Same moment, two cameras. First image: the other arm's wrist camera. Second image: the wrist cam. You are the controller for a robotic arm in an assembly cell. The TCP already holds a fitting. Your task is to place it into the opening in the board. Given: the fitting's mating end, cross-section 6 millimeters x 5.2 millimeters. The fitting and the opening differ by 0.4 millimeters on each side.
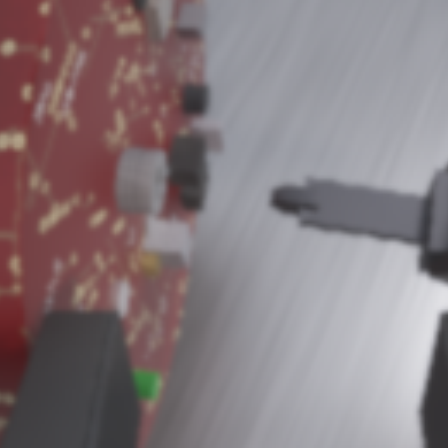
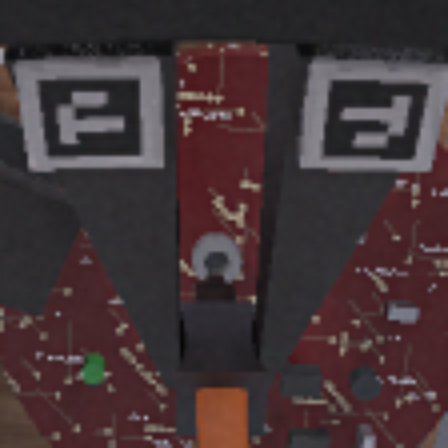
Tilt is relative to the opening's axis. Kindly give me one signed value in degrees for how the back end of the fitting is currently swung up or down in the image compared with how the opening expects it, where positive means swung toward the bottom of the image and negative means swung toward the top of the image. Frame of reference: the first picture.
+3°
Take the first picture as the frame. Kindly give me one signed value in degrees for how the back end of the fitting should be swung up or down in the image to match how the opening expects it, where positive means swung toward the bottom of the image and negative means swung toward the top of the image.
-3°
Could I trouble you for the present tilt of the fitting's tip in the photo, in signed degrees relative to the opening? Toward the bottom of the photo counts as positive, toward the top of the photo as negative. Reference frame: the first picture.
-3°
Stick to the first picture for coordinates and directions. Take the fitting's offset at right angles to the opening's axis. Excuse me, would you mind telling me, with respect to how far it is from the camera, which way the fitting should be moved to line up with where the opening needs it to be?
Farther from the camera
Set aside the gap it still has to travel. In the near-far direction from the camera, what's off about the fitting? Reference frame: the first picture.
It's too near the camera.
